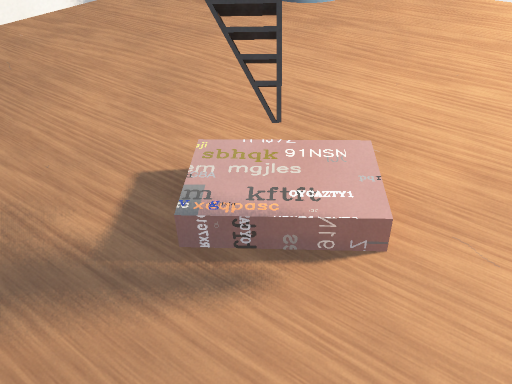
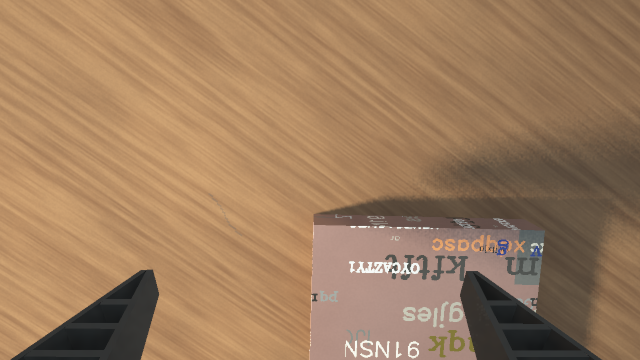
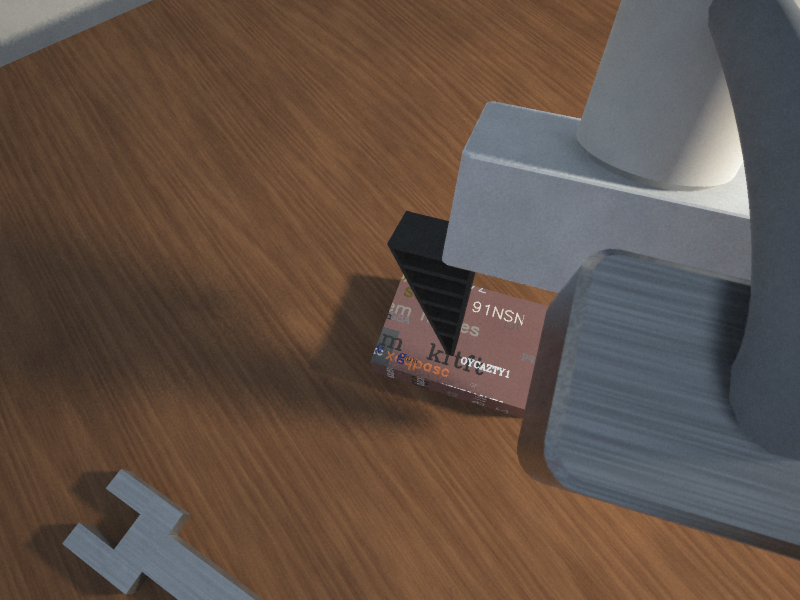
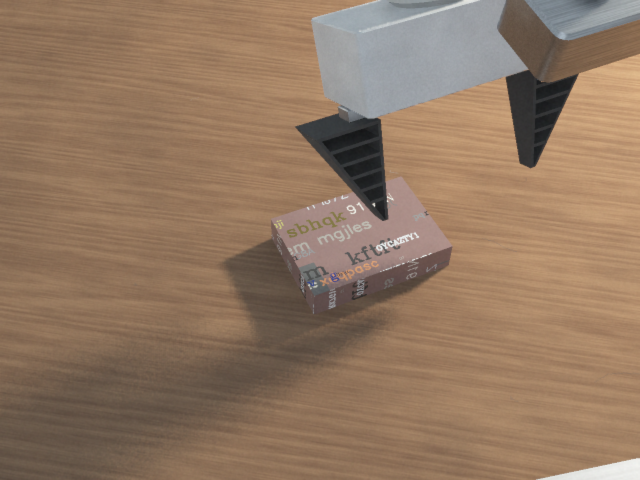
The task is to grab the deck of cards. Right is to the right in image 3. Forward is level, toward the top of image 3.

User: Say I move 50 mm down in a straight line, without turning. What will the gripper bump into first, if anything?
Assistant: The deck of cards
